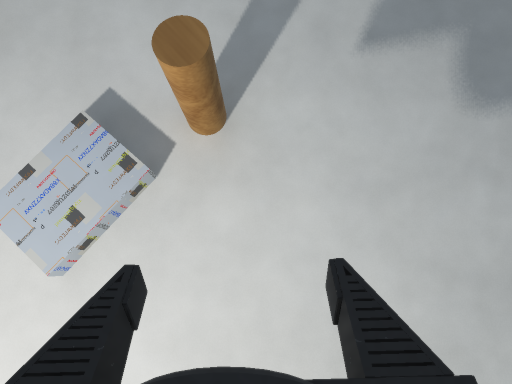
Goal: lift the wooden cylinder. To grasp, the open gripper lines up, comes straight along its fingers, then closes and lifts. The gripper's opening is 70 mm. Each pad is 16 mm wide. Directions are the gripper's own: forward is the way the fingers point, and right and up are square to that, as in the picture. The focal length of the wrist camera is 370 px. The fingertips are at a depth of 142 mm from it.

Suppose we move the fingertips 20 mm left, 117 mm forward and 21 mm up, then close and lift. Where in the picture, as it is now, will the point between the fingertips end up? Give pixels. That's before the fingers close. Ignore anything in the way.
[205, 100]

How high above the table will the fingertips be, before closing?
61 mm

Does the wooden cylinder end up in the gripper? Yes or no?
No
